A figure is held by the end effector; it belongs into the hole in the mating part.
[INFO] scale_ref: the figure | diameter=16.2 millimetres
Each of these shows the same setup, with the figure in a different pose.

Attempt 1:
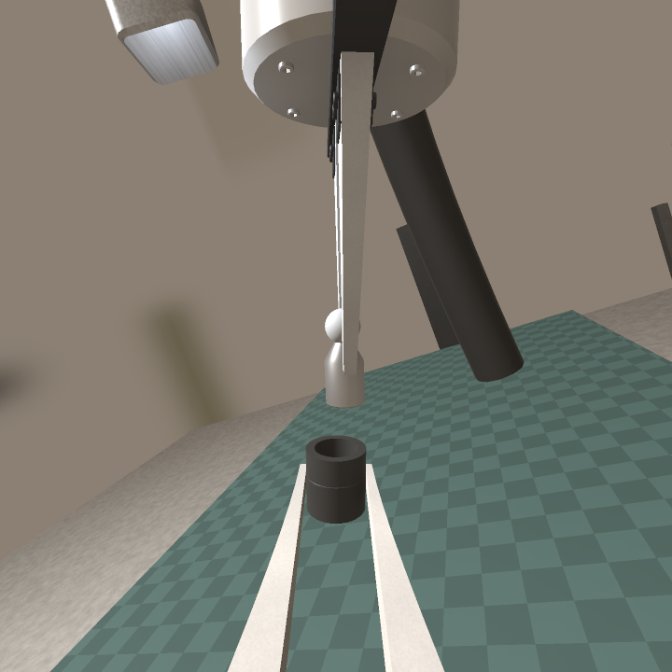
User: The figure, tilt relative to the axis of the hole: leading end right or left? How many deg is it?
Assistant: 2° right
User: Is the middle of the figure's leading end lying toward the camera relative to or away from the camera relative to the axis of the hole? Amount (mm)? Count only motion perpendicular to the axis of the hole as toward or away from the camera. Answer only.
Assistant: 4 mm toward

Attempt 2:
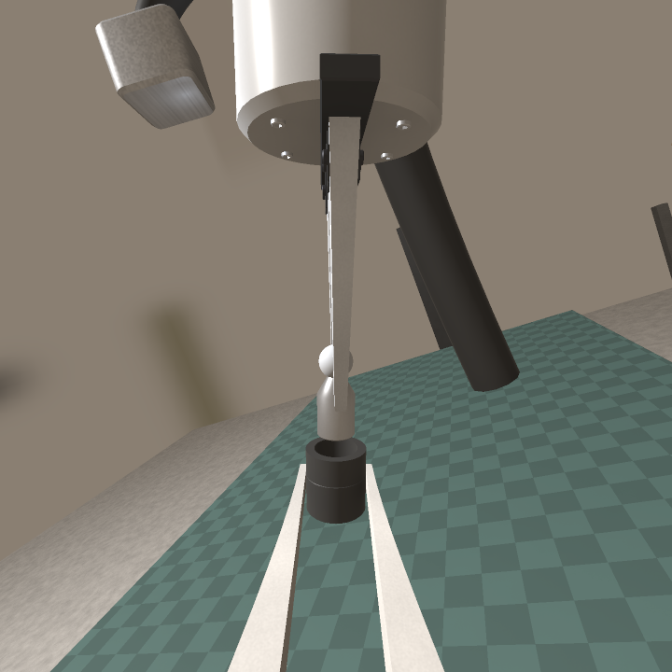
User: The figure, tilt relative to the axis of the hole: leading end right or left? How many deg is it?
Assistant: 0°
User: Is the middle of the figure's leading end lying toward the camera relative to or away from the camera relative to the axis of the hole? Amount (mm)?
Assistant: 0 mm

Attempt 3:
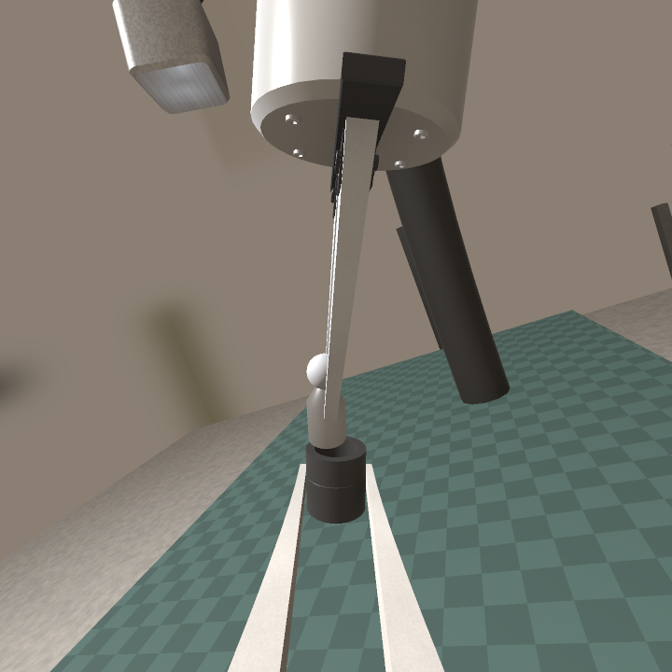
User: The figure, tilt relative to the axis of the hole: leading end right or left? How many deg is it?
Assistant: 2° right
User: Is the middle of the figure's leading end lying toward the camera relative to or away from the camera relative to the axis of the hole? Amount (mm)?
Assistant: 0 mm

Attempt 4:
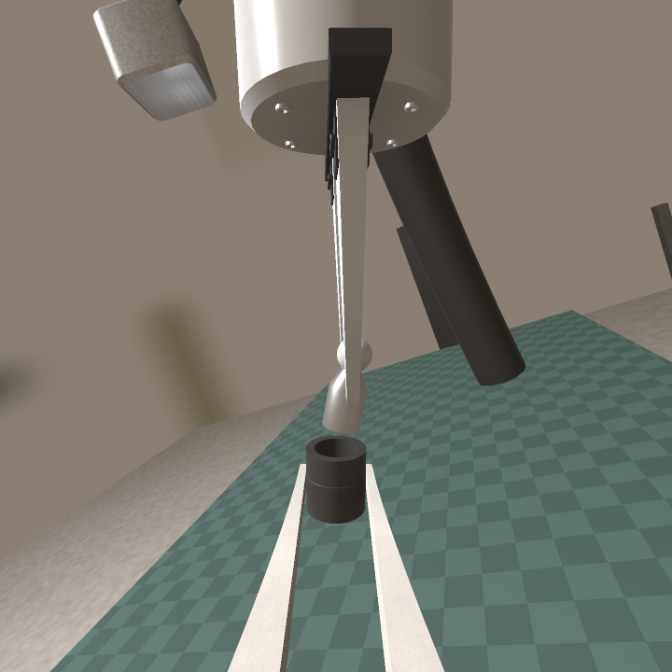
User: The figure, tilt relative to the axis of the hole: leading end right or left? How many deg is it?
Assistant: 10° left
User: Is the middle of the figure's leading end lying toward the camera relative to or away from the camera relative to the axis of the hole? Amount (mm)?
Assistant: 3 mm toward

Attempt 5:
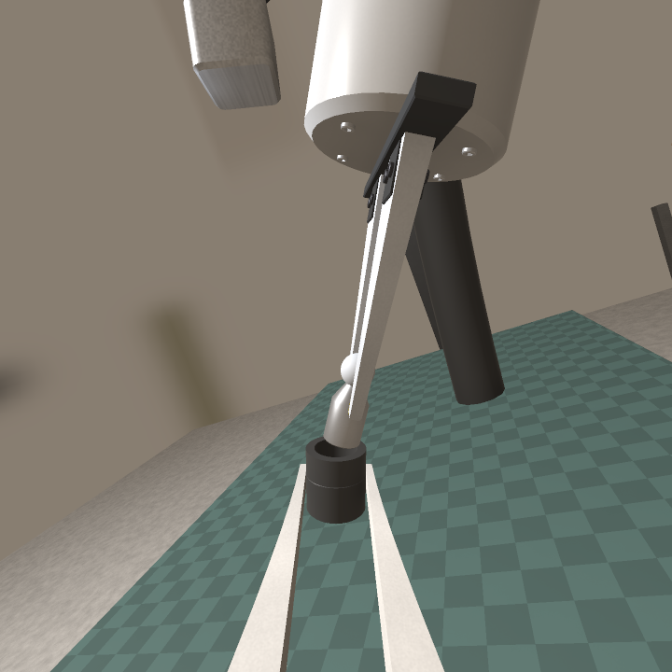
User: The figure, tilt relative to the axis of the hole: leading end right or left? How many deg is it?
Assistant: 12° left
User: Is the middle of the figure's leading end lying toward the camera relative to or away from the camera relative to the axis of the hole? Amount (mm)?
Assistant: 0 mm

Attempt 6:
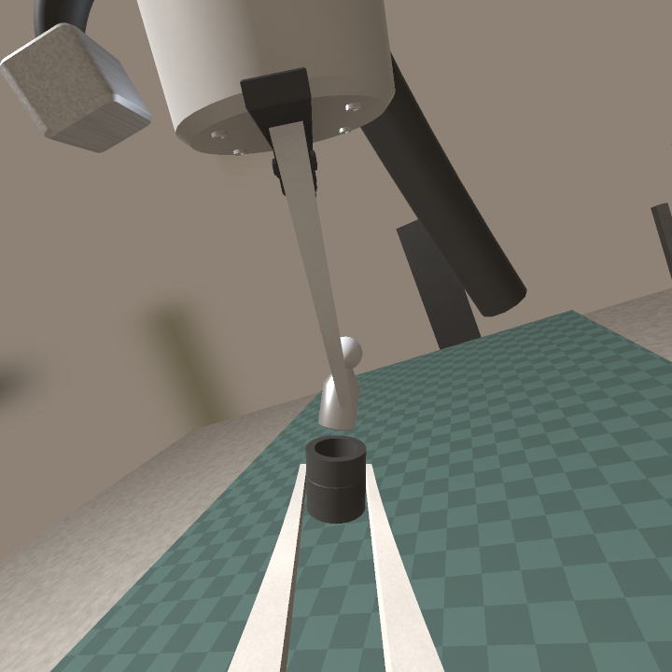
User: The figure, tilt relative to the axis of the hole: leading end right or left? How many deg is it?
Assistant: 7° left
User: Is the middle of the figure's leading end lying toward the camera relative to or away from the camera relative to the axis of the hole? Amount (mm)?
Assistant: 2 mm away

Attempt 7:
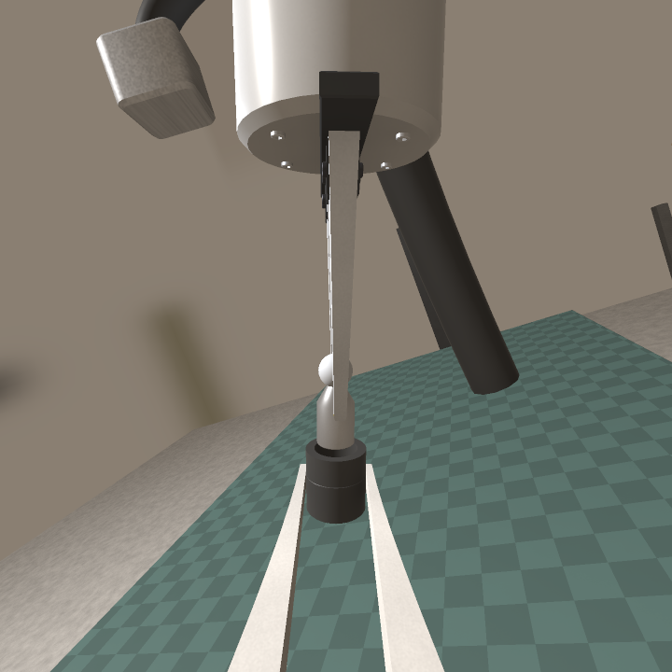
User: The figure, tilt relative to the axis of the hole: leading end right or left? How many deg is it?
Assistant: 0°
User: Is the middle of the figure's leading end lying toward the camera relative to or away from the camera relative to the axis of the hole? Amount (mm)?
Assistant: 0 mm

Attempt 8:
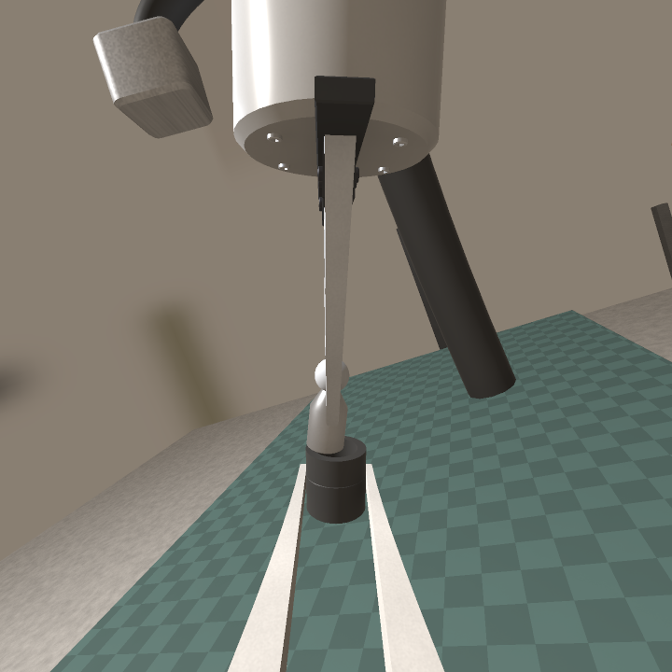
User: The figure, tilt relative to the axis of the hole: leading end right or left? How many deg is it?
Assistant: 6° left
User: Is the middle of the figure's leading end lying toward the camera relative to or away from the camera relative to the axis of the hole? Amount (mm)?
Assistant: 0 mm
